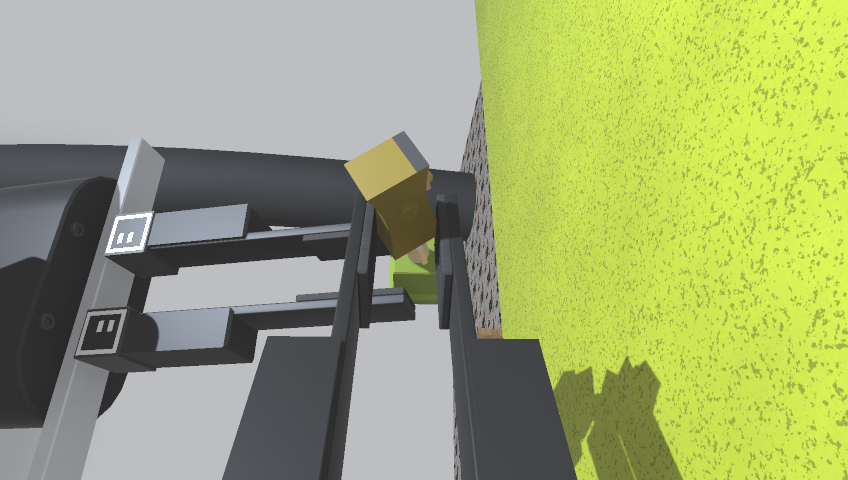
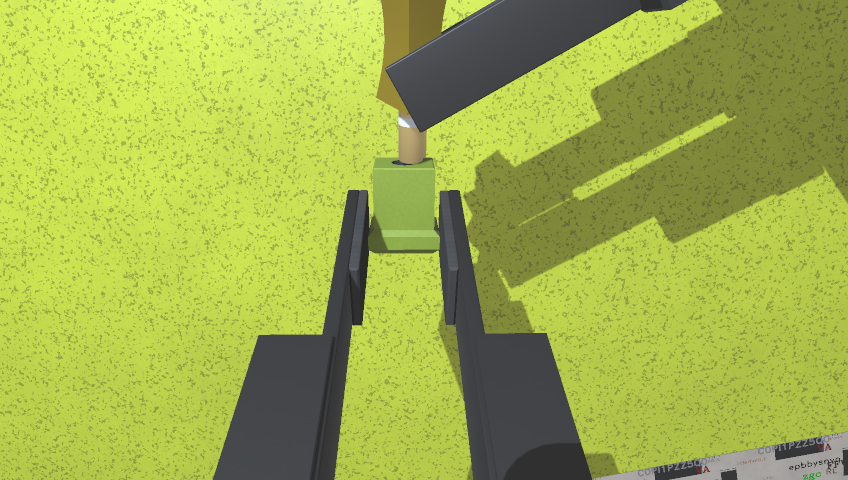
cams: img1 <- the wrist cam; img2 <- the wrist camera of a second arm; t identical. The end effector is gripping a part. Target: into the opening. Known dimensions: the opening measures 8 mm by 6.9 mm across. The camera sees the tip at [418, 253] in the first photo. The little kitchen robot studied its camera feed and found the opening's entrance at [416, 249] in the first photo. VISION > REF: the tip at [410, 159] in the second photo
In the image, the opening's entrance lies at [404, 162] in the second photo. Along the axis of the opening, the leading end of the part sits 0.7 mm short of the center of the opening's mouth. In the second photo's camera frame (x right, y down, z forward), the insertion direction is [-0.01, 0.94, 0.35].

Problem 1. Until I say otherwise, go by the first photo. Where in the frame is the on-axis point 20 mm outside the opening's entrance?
[418, 217]
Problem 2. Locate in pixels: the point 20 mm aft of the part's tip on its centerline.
[407, 222]
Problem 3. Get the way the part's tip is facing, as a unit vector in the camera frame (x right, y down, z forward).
[0.15, 0.45, 0.88]
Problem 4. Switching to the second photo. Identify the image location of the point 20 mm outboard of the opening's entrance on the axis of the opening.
[404, 86]
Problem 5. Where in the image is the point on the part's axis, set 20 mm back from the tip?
[411, 86]
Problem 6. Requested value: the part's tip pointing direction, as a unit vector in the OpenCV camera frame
[-0.02, 0.86, 0.51]
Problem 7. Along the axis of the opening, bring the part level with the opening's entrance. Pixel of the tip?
[410, 162]
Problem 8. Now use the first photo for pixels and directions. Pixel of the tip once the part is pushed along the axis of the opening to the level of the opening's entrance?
[418, 254]
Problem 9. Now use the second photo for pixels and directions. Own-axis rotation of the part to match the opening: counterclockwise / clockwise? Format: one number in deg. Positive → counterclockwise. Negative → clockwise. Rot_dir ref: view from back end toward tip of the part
-30
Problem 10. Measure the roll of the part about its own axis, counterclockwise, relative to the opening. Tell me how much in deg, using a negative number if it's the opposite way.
30
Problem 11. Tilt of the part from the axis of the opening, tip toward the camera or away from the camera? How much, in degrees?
11° away
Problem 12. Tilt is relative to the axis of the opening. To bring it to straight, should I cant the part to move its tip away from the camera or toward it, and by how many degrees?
Tip toward the camera, 11°
